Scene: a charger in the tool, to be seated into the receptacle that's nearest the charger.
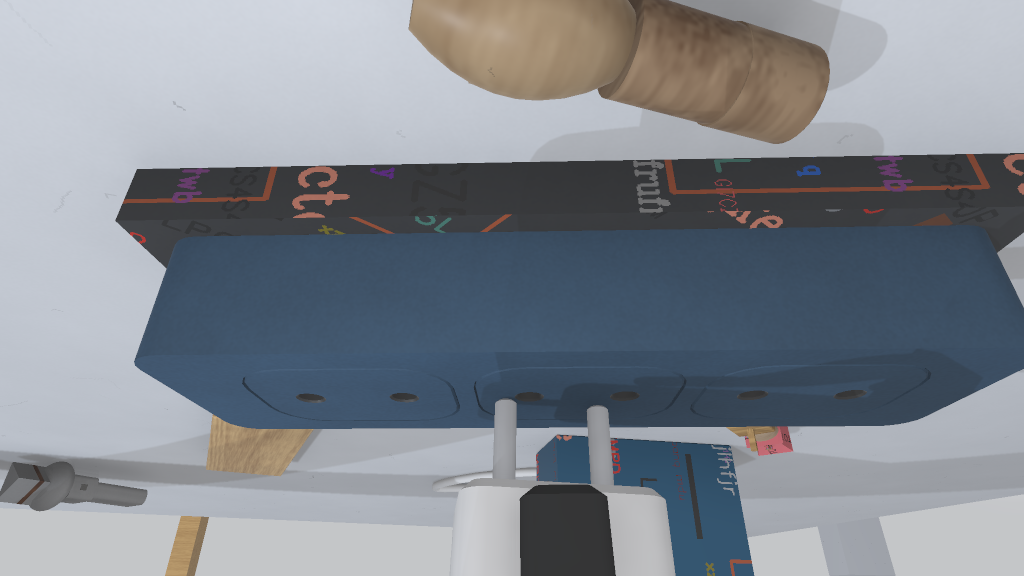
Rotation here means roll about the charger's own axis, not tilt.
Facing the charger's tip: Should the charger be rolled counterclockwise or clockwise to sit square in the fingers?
clockwise
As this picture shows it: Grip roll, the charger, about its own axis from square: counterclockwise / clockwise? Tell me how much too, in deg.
clockwise, 10 degrees
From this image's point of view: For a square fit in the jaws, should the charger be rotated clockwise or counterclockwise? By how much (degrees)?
counterclockwise, 10 degrees
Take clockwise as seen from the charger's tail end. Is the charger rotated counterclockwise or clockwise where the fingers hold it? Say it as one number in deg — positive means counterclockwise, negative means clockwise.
-10
